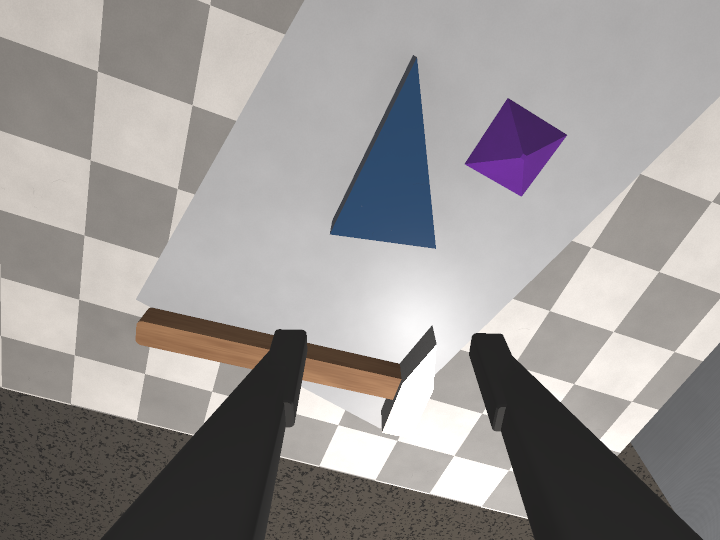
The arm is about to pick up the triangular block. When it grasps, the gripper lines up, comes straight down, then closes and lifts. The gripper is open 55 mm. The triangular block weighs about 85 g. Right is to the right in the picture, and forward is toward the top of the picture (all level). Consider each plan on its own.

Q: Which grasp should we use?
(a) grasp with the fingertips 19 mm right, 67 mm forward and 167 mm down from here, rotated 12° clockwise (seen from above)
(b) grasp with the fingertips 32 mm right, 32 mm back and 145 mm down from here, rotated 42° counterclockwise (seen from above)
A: (a)

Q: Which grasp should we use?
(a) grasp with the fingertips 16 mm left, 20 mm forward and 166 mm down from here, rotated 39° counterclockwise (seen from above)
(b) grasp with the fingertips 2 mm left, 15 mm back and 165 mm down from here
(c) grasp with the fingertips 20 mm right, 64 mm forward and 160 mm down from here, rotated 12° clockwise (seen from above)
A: (c)

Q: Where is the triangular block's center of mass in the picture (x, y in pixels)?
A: (392, 181)

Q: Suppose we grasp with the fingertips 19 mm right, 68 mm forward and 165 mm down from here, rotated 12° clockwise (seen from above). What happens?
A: It's held firmly, and lifts cleanly.

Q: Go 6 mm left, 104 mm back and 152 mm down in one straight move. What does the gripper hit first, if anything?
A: Nothing

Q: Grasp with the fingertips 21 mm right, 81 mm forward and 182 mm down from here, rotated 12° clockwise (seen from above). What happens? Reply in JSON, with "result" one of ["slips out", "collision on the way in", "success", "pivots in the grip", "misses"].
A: {"result": "collision on the way in"}
